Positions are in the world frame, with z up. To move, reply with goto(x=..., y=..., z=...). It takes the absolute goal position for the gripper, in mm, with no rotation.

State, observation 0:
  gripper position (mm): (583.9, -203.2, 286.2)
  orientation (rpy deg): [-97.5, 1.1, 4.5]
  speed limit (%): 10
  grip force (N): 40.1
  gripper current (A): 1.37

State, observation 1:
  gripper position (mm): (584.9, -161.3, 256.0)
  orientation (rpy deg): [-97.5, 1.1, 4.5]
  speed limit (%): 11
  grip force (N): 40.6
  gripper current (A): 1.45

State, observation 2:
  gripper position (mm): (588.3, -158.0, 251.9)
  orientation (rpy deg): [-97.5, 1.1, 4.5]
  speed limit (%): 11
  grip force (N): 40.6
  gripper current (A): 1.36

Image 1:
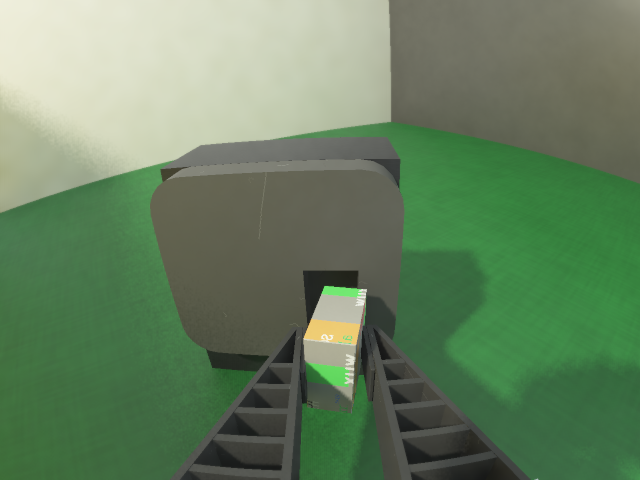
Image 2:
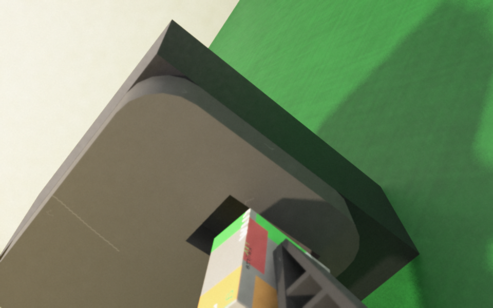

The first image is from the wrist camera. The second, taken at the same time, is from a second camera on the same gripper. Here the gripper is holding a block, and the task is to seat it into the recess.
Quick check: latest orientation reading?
[-97.5, 1.1, 4.5]

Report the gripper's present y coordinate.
-158.0 mm

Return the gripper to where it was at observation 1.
goto(x=584.9, y=-161.3, z=256.0)
